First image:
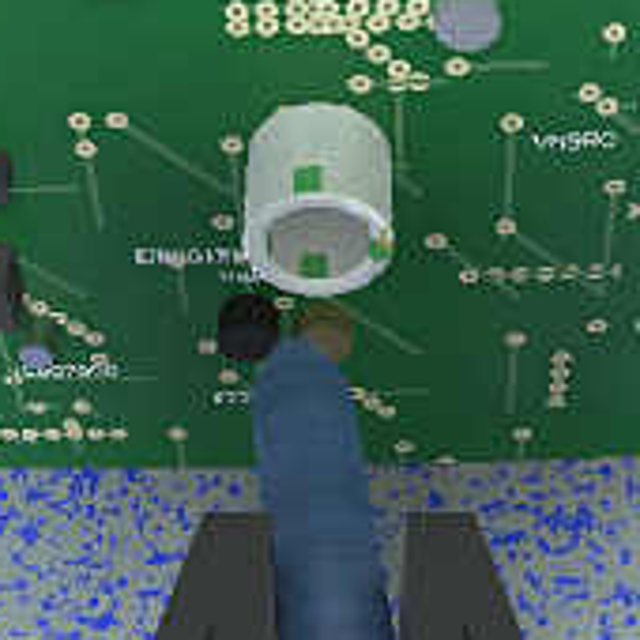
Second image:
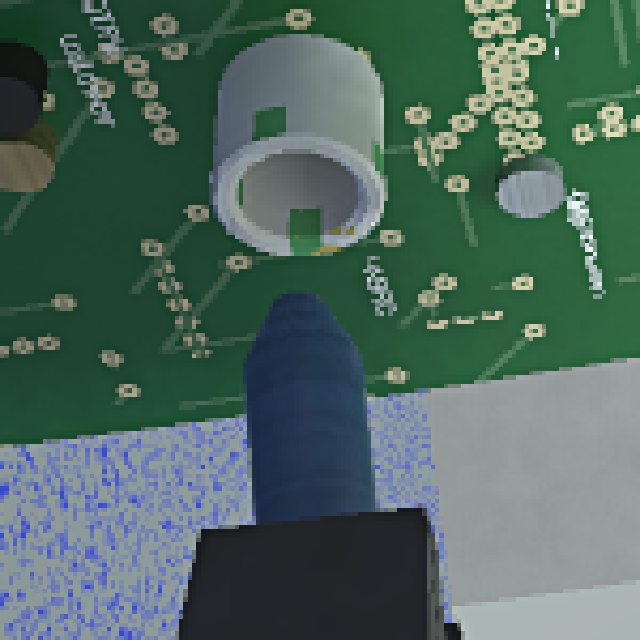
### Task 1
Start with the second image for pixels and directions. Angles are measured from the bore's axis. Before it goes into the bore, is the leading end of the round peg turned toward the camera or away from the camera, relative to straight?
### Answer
toward
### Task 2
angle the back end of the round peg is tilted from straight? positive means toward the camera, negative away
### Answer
-6°
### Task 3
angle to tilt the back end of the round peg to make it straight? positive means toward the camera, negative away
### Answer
+6°
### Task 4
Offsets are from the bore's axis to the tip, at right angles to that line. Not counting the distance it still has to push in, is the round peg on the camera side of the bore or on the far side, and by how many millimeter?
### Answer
On the camera side, 2 mm.
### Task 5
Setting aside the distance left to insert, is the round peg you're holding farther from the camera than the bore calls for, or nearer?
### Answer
Nearer
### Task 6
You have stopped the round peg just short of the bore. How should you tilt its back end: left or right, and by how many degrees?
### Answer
Left, 5°
